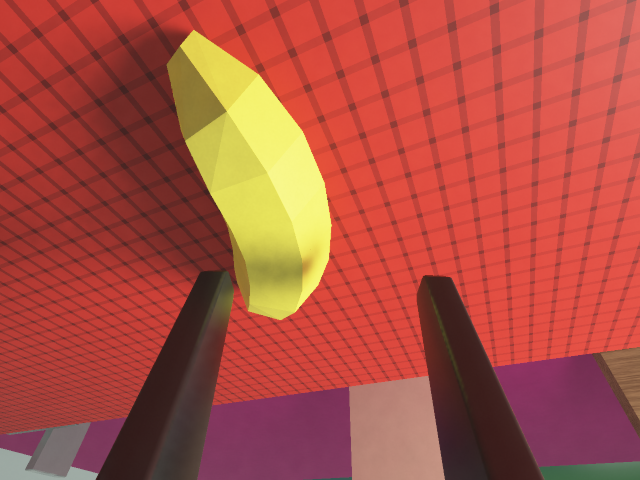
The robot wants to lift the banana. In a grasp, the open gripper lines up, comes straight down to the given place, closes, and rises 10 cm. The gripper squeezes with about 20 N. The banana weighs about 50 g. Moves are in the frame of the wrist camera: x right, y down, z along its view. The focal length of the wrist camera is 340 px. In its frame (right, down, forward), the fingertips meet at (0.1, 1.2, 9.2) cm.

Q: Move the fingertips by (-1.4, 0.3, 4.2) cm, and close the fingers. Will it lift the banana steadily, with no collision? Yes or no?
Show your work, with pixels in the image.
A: Open fingertips: (224, 275) and (353, 277)
Their height above the table: 0.7 cm
Way in: clear.
The fingers overlap it by 2.0 cm from their tips.
Width at the pads: 3.1 cm
Once gripped, the pads press on it head-on.
Weight: about 50 g
Center of mass: (267, 224), 3.3 cm horizontally from the middle of where it's gripped
The pads can hold that.
Answer: Yes
